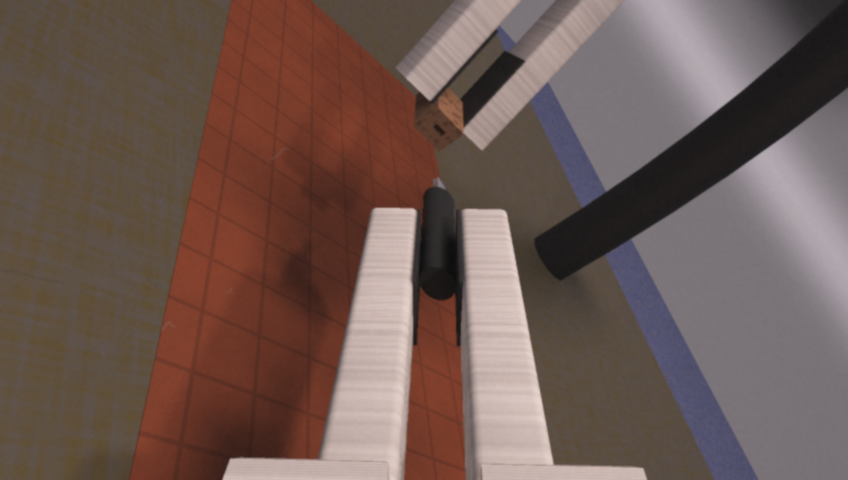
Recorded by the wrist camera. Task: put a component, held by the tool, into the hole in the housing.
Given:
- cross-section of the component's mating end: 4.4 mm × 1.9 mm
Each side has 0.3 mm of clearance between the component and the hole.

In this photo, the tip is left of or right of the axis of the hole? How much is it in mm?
0.4 mm right

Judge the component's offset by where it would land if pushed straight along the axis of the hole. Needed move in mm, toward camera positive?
3.4 mm

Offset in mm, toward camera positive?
-3.4 mm

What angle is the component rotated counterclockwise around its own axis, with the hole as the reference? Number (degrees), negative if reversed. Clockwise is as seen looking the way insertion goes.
-9

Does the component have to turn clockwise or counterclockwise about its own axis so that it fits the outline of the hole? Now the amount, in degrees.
9° counterclockwise

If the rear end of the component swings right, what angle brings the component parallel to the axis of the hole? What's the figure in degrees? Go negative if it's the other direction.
0

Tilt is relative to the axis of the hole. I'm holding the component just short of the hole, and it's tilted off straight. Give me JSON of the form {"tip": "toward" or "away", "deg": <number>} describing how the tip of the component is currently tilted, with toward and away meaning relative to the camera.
{"tip": "away", "deg": 11}

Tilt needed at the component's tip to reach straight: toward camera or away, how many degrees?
Toward, 11°

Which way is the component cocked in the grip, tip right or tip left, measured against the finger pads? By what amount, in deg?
0°

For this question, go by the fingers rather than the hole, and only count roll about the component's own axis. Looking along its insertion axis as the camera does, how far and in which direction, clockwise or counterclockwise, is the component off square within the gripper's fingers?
It's 31° counterclockwise off square in the fingers.

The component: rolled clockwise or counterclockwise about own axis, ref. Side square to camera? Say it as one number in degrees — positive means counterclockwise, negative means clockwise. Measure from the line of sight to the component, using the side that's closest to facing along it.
31

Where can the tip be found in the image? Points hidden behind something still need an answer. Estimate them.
[439, 183]

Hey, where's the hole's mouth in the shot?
[438, 130]

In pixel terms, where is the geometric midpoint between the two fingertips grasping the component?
[438, 238]

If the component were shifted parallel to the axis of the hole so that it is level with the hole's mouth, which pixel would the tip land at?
[439, 138]

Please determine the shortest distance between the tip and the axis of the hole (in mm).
3.4
